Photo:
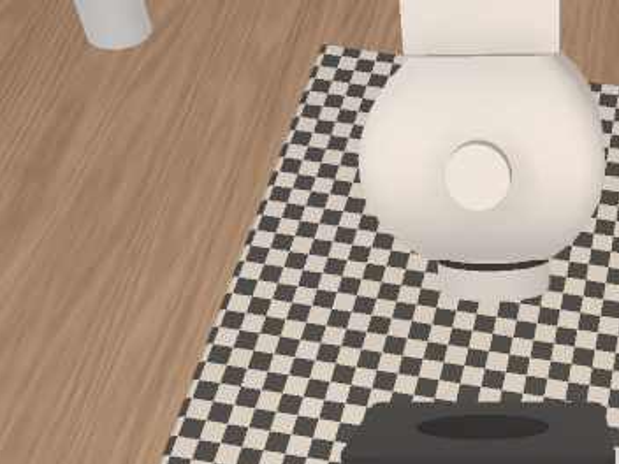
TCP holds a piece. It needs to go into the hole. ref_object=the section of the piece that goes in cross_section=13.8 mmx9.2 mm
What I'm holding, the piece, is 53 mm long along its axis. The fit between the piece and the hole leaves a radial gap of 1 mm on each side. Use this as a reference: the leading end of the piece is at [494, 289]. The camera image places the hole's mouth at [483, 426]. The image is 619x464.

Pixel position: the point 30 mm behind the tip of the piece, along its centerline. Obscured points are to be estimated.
[484, 30]
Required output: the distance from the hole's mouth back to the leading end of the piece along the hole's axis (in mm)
14.5 mm
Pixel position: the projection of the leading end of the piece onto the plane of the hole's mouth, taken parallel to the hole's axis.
[495, 403]
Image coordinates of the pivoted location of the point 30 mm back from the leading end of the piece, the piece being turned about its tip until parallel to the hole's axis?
[491, 31]
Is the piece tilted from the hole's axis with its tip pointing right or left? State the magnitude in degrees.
right, 2 deg
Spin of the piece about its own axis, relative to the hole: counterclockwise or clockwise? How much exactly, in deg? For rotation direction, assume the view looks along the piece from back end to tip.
clockwise, 3 deg
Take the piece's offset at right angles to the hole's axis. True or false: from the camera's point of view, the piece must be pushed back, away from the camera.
False
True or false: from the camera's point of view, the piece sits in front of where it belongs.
False
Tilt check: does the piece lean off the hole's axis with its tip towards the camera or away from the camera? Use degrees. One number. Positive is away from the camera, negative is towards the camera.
12
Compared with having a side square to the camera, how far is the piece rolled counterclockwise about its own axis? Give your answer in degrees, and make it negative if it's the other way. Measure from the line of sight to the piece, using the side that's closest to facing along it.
-5
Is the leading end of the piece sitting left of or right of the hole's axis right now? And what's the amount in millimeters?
right, 1.5 mm
